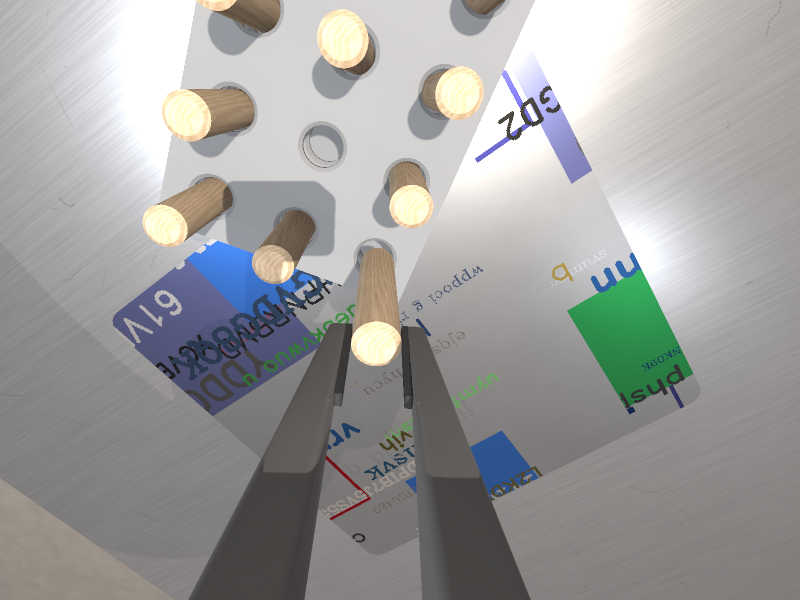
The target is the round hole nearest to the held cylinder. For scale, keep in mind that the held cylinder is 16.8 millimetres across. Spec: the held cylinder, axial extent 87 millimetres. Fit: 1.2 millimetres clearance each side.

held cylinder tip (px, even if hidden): x=377, y=262
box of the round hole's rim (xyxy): [356, 241, 393, 276]
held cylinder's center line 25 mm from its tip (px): x=377, y=280
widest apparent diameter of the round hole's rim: 37 px
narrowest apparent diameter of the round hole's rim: 34 px
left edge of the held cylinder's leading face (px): x=364, y=261
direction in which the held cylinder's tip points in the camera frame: [-0.04, -0.40, 0.92]
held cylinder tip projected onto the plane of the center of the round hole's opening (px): x=377, y=258
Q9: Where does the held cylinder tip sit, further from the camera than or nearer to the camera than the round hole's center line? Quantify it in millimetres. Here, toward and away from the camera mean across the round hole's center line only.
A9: nearer, 1 mm
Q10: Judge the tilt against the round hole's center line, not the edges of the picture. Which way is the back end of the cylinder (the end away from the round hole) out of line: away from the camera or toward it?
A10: Toward it
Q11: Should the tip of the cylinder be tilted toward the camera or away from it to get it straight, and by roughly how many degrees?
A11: Toward the camera, 2°
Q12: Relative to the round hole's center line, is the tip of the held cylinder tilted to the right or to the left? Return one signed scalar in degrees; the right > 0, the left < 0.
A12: -1
